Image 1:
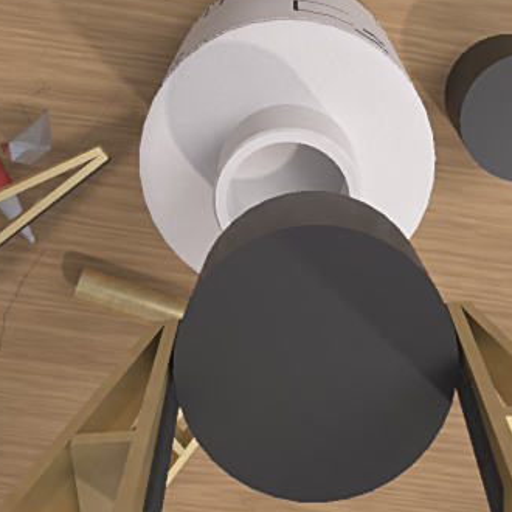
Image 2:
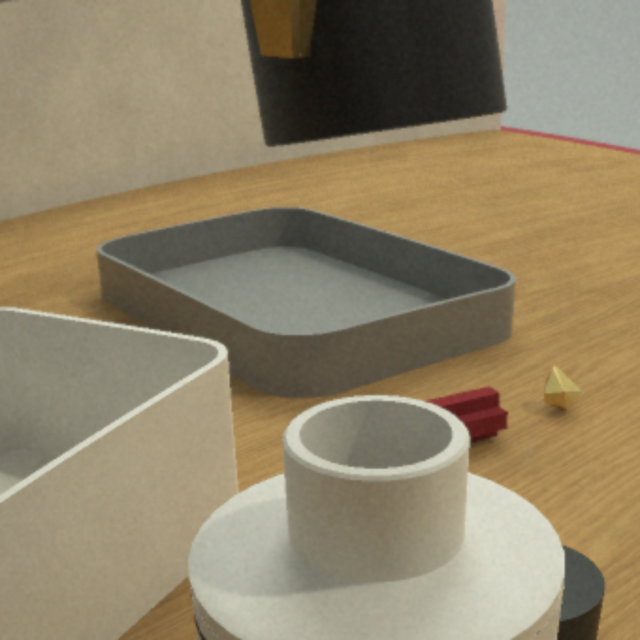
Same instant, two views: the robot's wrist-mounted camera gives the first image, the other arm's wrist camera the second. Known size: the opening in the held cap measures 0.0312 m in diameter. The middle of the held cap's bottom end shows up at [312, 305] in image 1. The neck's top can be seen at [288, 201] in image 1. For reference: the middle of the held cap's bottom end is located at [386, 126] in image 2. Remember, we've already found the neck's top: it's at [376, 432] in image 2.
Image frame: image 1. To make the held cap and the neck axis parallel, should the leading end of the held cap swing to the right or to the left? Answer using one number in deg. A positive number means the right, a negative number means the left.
0

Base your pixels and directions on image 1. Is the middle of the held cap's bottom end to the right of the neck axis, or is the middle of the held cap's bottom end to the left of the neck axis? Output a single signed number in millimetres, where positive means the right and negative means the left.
3.5

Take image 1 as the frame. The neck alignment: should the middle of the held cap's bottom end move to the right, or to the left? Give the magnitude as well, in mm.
3.5 mm left

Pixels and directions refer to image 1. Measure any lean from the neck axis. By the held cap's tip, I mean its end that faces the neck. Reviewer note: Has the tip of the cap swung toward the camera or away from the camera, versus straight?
The tip has swung 11° away from the camera.

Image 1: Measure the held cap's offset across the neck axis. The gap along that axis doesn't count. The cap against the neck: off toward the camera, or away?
toward the camera

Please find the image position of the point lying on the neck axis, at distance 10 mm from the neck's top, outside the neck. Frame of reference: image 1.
[288, 219]

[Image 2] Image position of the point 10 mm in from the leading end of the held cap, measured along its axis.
[375, 58]

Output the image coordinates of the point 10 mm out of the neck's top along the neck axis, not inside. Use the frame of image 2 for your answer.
[376, 373]

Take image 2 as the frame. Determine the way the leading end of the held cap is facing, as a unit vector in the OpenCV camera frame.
[0.14, 0.89, 0.42]

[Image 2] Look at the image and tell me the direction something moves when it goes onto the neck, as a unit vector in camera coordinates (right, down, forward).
[-0.02, 0.86, 0.52]

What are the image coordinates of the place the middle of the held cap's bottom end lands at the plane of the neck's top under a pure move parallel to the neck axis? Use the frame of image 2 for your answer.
[384, 422]

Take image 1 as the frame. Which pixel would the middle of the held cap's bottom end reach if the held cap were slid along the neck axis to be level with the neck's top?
[306, 196]

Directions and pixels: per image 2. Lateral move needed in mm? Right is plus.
-1.3 mm

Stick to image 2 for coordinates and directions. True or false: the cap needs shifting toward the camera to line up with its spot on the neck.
True
